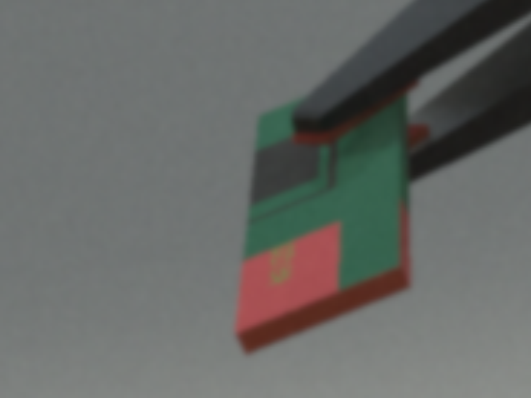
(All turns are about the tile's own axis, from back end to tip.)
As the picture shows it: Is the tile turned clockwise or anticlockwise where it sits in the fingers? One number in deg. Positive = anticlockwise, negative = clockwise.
+13
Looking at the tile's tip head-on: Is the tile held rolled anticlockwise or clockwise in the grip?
Anticlockwise
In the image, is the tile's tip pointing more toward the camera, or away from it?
Toward
